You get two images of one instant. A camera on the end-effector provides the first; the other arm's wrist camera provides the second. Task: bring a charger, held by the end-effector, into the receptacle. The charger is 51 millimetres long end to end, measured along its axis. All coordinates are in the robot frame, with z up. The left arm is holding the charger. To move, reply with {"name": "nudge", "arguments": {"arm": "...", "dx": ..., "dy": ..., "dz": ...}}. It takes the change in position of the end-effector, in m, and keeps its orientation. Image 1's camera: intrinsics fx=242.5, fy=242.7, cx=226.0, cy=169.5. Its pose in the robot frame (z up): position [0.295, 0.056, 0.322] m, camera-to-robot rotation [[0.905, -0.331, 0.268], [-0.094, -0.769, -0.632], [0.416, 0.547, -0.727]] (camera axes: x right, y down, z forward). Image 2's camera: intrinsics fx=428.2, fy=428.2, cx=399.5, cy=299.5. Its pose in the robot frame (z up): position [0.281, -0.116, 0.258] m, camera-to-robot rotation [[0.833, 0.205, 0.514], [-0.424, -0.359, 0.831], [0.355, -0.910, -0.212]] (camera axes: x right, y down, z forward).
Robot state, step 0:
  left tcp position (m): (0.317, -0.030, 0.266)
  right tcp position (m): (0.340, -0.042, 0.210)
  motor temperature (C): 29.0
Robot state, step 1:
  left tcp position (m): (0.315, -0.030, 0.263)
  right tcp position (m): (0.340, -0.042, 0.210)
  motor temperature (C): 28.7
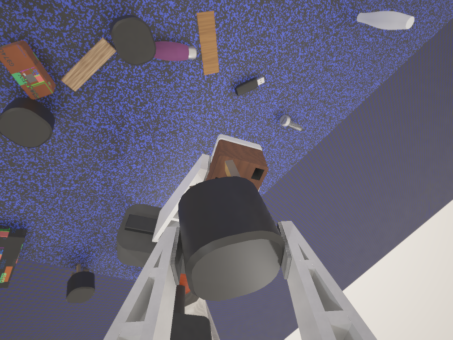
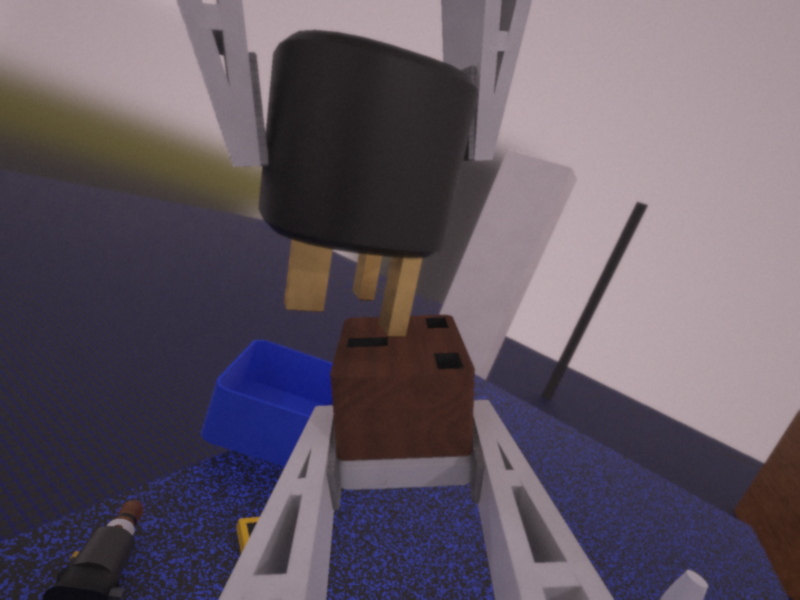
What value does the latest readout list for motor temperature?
28.7 C
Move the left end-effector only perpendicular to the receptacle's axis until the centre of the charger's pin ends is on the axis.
{"name": "nudge", "arguments": {"arm": "left", "dx": 0.011, "dy": -0.008, "dz": 0.005}}
